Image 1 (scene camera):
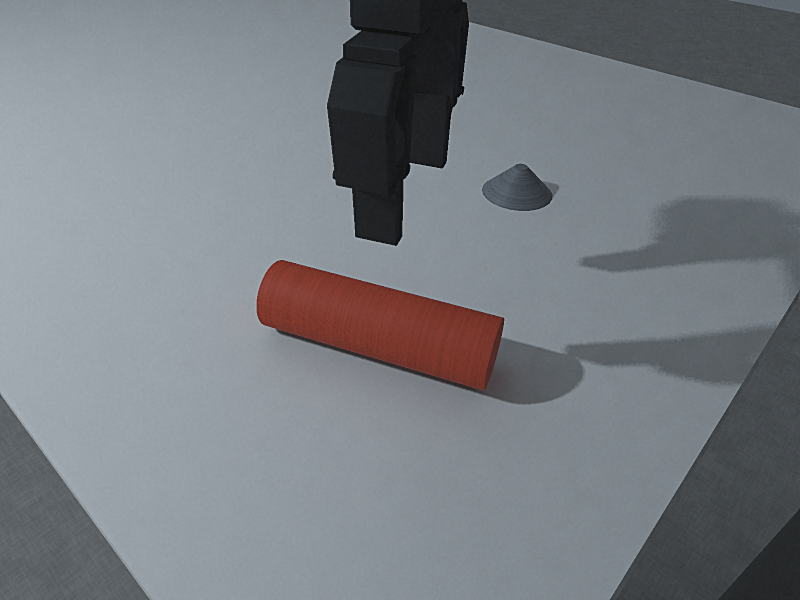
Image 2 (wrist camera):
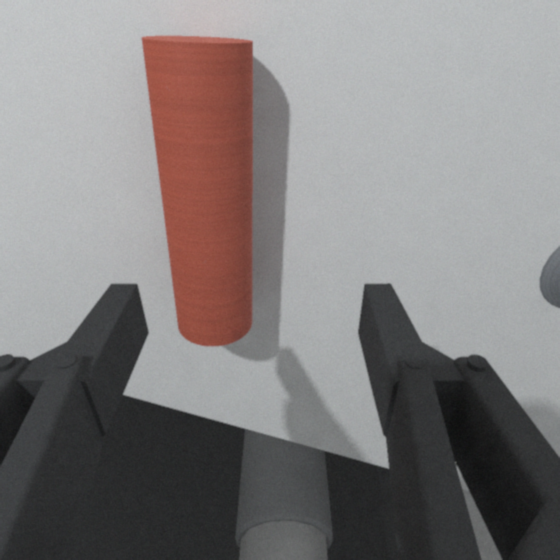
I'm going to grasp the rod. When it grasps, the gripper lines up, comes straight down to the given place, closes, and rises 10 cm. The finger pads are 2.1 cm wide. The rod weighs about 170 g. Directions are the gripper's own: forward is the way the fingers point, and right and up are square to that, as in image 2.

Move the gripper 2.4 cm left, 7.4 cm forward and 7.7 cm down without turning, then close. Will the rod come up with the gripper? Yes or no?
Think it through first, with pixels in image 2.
Open fingertips: (163, 337) and (286, 337)
Their height above the table: 1.9 cm
Way in: clear.
Between the pads: nothing. They close 0.3 cm to the side of it.
Answer: No

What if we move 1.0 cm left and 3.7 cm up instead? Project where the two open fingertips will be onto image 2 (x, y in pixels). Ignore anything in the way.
(85, 206) and (339, 206)

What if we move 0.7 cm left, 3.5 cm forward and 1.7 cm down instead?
(158, 292) and (328, 292)
